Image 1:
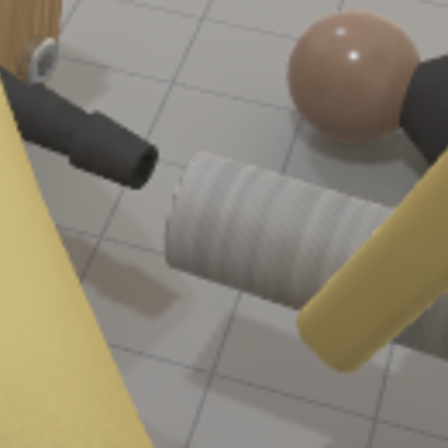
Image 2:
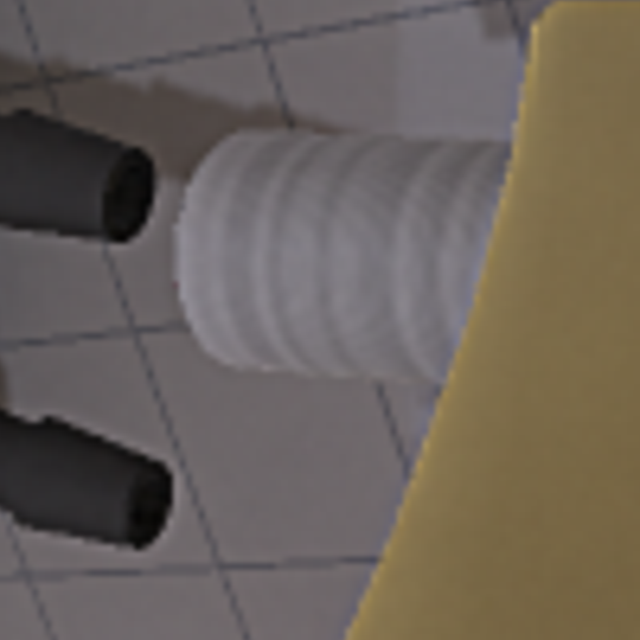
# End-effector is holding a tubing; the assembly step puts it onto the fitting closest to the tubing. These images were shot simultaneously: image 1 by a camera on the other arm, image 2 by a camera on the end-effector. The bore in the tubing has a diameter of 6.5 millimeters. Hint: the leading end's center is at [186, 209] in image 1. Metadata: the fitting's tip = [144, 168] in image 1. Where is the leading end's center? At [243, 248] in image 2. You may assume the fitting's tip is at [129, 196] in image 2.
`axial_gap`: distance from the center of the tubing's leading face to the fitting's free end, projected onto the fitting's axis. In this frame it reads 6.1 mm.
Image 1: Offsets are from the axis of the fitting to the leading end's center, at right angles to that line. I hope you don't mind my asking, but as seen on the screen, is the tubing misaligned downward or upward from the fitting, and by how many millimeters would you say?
Downward, 1.7 mm
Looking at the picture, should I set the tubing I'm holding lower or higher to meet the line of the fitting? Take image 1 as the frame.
higher
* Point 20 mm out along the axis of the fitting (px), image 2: [491, 280]
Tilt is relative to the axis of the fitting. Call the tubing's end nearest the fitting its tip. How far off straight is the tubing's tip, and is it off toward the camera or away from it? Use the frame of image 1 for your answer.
6°, toward the camera
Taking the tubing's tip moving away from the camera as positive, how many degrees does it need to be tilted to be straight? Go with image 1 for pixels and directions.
6°
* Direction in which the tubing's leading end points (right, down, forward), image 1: [-0.86, -0.24, 0.45]
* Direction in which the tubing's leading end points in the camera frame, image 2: [-0.87, -0.01, 0.49]
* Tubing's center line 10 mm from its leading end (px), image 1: [286, 241]
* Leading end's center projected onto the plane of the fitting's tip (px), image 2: [139, 223]
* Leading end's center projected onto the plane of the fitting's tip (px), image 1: [133, 182]
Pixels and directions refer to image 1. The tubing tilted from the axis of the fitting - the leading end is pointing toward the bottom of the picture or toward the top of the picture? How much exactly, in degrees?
9° down
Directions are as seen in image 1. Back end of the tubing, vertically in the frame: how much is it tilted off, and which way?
9°, up
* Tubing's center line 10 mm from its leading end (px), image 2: [416, 260]
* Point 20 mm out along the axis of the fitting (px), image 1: [326, 258]
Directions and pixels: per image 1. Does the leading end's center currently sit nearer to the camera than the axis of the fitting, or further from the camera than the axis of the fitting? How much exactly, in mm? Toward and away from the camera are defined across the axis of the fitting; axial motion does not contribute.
0.9 mm nearer
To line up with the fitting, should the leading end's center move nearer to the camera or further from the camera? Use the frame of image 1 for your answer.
Further
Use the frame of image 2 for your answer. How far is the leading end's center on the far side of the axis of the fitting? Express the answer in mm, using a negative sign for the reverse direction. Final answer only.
1.5
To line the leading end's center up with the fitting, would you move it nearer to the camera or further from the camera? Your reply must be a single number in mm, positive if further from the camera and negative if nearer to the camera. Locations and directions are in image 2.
-1.5
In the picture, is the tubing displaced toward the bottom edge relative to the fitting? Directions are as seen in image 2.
Yes
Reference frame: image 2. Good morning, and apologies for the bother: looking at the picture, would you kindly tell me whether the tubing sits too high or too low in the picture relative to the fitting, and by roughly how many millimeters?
Too low, by 1.2 mm
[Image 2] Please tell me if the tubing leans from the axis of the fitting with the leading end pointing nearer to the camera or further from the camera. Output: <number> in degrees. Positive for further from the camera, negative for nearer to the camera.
7
